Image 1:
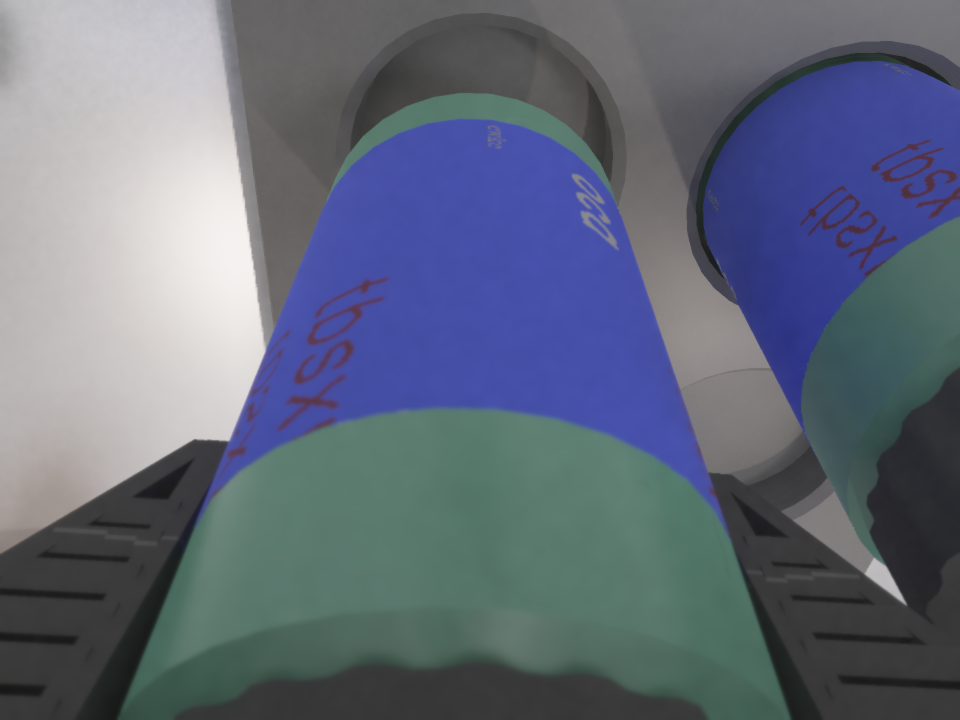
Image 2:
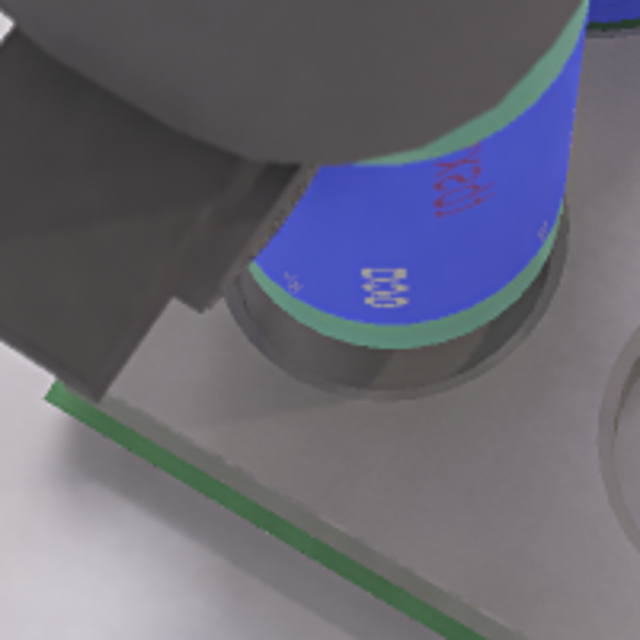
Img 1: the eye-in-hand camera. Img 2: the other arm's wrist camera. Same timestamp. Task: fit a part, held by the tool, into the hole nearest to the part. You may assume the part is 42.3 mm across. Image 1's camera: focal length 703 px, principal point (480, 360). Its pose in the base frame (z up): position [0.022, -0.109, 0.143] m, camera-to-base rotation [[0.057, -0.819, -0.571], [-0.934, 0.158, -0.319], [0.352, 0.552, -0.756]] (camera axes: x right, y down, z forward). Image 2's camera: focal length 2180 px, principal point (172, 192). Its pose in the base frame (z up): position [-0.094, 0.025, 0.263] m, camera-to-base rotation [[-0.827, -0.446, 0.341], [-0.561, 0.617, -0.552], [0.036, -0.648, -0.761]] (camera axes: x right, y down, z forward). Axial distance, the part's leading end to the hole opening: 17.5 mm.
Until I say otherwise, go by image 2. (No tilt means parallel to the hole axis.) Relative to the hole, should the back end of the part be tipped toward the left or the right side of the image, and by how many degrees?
Toward the left side, 4 degrees
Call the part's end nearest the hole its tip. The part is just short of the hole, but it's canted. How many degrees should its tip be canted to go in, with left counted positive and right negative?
-4°
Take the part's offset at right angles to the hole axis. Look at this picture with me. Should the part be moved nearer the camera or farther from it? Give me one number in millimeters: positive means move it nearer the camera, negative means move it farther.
-2 mm
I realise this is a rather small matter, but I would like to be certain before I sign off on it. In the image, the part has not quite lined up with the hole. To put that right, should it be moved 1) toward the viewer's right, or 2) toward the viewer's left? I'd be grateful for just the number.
2
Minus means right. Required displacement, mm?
2 mm
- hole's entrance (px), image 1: (480, 172)
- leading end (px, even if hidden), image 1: (472, 233)
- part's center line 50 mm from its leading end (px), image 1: (465, 487)
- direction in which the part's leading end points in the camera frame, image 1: [0.00, -0.62, 0.79]
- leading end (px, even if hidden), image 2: (394, 194)
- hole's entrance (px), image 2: (387, 228)
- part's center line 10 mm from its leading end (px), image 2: (392, 165)
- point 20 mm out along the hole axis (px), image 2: (372, 175)
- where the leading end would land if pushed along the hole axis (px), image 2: (406, 240)
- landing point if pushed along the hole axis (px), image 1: (477, 189)
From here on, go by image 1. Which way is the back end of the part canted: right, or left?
It's canted right.
